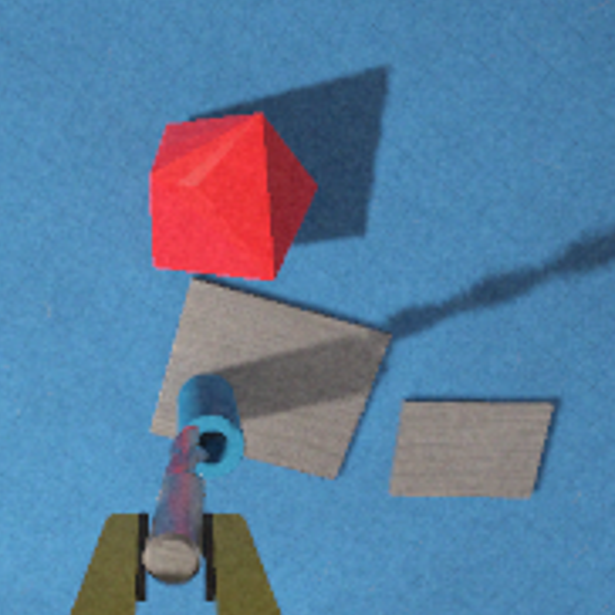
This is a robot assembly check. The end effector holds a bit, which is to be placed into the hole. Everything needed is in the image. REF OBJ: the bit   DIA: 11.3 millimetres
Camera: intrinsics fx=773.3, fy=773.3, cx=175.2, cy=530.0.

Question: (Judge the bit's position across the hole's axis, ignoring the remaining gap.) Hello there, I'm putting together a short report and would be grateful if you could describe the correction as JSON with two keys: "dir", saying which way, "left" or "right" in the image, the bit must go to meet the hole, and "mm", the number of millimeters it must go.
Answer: {"dir": "right", "mm": 7}
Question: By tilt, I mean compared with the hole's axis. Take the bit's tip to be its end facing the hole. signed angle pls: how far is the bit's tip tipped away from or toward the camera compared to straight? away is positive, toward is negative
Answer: +7°
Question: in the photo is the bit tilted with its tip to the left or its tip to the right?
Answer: right
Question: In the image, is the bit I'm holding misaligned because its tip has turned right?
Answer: Yes
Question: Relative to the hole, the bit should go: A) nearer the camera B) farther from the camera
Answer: B
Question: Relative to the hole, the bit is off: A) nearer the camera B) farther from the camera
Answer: A
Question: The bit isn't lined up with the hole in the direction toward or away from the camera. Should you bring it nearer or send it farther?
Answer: Farther
